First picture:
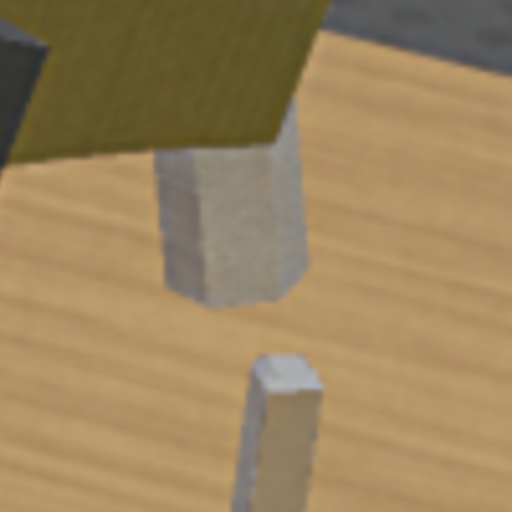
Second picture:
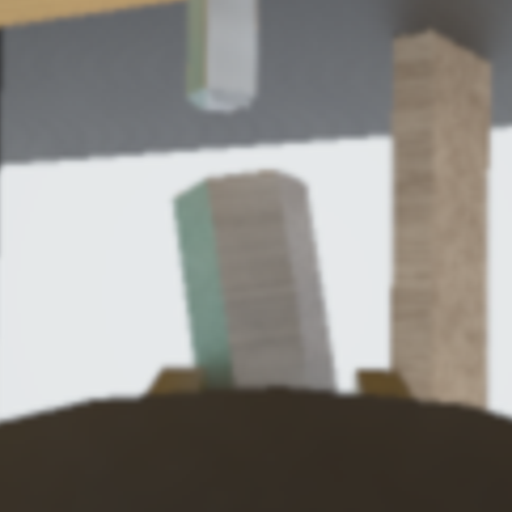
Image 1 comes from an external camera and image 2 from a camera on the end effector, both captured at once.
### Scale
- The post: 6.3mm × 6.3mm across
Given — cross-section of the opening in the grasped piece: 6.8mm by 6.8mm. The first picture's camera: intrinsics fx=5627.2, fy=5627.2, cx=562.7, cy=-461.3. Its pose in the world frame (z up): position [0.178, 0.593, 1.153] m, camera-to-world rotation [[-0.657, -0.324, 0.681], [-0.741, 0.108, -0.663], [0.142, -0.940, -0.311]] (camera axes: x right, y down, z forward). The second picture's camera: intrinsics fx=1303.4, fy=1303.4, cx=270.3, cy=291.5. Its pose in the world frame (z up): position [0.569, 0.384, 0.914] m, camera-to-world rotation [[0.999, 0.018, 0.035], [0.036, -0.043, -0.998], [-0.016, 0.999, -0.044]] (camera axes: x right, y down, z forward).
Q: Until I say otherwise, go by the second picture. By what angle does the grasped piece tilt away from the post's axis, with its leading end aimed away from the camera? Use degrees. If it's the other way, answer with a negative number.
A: 8
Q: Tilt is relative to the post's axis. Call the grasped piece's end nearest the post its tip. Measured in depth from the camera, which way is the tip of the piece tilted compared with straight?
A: Away from the camera
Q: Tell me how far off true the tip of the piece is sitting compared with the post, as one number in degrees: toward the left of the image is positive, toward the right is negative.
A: 9°
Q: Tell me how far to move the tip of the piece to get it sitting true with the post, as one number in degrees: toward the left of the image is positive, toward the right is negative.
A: -9°
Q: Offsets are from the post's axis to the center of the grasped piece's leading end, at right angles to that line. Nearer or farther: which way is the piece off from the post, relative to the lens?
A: Nearer
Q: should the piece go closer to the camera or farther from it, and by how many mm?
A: farther from the camera, 6.6 mm
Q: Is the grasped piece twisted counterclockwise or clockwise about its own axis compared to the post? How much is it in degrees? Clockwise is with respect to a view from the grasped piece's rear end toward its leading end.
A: 20° counterclockwise
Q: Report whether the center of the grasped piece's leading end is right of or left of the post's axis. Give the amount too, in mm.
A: 2.3 mm right
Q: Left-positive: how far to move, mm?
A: 2.3 mm
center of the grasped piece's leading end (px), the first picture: (237, 280)
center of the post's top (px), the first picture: (288, 363)
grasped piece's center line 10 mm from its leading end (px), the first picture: (230, 191)
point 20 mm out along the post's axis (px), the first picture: (313, 190)
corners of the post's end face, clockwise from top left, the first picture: (257, 353), (305, 351), (319, 374), (272, 376)
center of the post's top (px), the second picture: (220, 107)
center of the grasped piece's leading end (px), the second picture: (239, 188)
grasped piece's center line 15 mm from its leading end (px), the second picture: (258, 321)
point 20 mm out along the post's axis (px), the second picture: (217, 281)
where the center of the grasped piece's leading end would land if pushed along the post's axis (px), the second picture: (241, 96)
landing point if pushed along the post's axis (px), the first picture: (225, 367)
